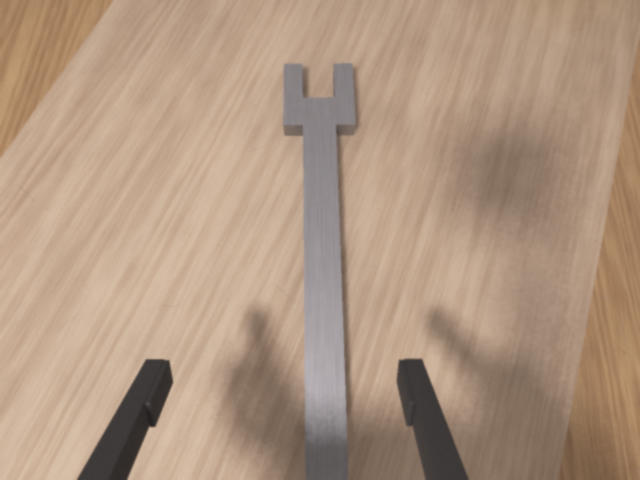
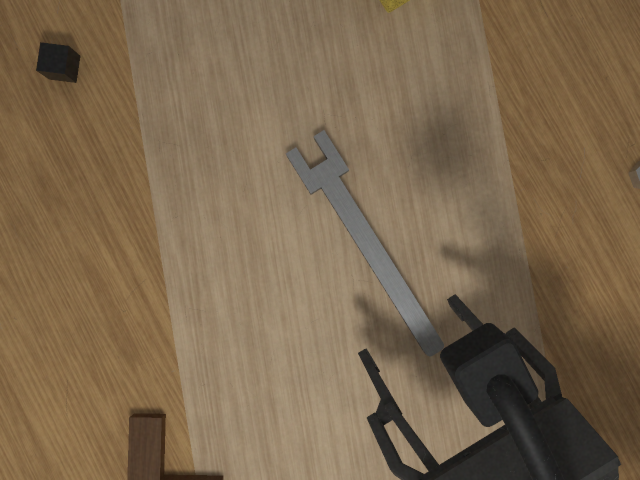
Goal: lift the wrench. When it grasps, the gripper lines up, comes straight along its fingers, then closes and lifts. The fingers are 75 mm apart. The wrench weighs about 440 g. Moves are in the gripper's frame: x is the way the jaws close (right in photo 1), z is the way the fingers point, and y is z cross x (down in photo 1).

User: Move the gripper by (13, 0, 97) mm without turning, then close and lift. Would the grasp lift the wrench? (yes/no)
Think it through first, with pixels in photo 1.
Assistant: Open fingertips: (250, 242) and (391, 242)
Their height above the table: 9 mm
Way in: clear.
The fingers overlap it by 8 mm from their tips.
Width at the pads: 18 mm
Once gripped, the pads press on it head-on.
Weight: about 440 g
Center of mass: (321, 224)
The pads can hold that.
Answer: yes
